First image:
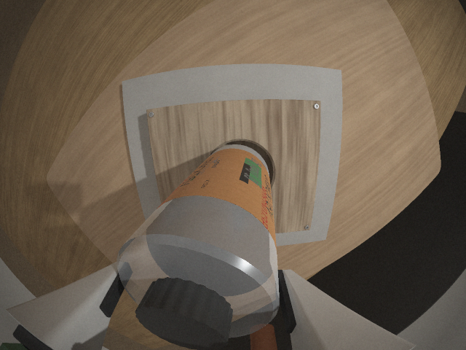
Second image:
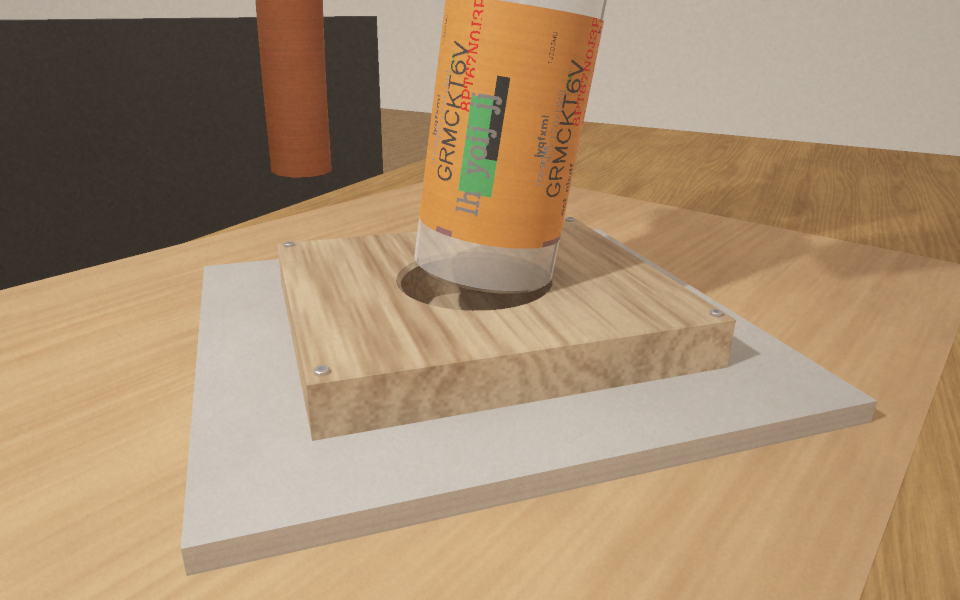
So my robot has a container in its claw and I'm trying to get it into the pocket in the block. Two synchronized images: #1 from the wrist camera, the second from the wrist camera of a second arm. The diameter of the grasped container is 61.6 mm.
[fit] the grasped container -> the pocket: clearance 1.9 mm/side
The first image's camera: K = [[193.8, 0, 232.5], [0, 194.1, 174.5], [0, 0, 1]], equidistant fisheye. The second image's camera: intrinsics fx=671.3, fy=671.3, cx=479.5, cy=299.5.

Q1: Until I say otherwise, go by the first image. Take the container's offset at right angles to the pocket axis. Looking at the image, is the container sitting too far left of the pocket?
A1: Yes

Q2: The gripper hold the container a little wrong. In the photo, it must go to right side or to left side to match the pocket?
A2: Right side

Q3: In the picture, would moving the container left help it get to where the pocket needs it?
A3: No

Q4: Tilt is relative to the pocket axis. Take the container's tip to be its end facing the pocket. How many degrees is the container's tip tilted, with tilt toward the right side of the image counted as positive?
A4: 8°

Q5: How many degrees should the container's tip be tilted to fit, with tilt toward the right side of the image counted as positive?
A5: -8°

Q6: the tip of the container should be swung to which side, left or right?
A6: left
